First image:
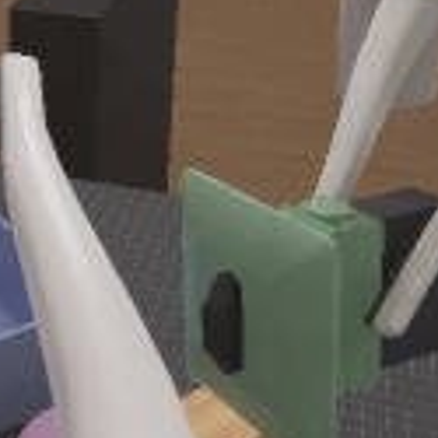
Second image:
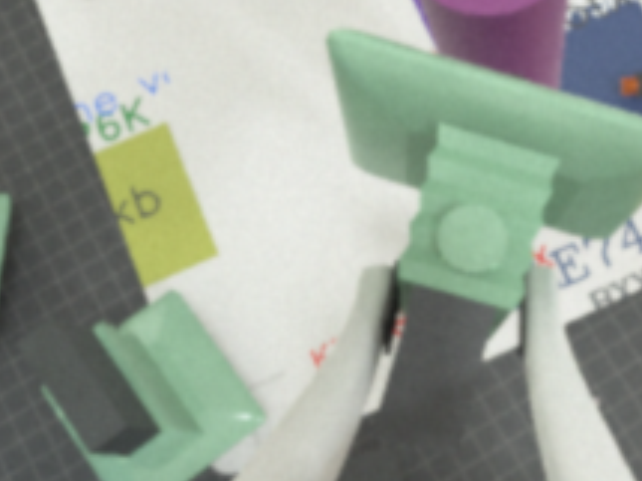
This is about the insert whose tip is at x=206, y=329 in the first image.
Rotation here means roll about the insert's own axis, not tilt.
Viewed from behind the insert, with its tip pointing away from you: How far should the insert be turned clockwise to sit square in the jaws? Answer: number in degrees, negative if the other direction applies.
-7
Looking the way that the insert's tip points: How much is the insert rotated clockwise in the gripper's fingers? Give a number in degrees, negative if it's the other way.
7
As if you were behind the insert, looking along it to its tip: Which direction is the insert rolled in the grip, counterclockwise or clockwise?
Clockwise
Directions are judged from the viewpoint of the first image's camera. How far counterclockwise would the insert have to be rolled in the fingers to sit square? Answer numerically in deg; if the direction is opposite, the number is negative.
-7
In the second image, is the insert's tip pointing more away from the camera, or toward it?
Away
